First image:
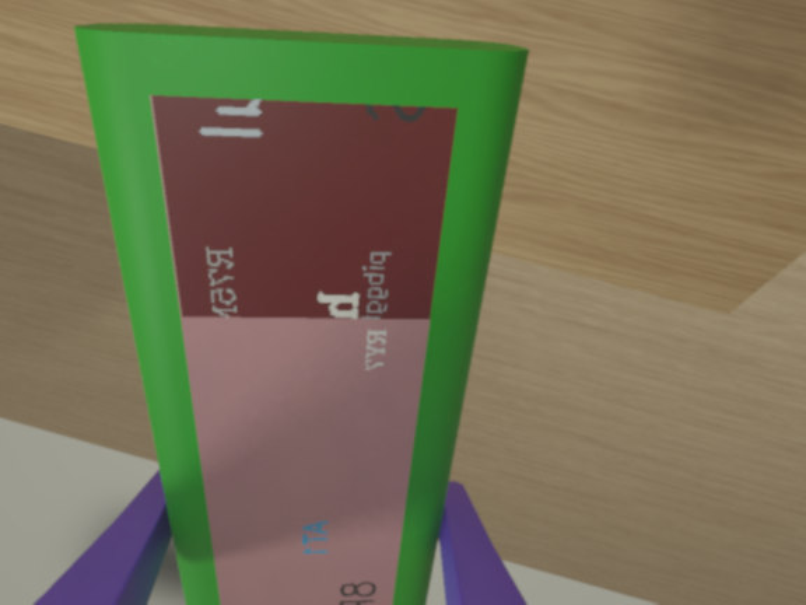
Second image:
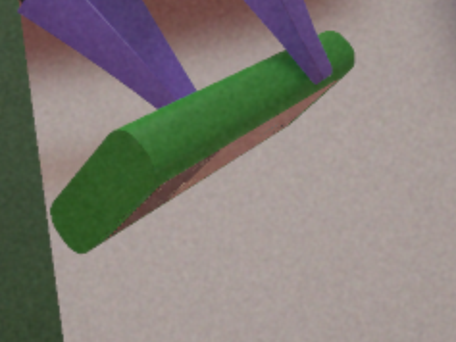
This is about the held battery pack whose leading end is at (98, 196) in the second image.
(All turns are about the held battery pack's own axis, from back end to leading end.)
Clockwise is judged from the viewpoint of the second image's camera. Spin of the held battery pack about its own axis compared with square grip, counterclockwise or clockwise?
counterclockwise
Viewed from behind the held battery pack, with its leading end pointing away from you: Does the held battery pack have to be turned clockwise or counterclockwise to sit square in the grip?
counterclockwise
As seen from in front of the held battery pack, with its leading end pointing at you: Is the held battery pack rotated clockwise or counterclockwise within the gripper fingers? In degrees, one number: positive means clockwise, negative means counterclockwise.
-5
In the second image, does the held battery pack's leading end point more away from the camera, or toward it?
toward
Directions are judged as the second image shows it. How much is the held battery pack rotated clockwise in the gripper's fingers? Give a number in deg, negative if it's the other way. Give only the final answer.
-5
